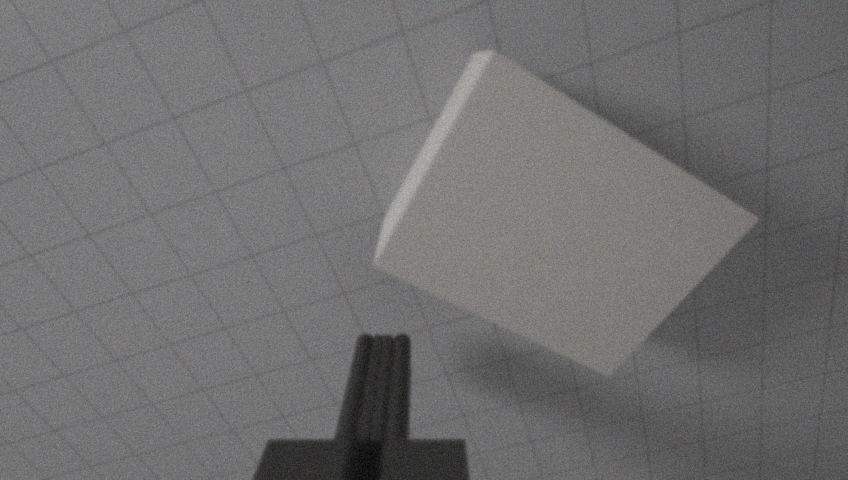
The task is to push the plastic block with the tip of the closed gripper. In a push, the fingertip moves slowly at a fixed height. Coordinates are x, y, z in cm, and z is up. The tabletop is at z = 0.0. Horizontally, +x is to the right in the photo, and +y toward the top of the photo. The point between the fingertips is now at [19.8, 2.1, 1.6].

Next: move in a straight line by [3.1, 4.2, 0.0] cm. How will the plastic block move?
It slides, and turns clockwise by about 20° (seen from above).
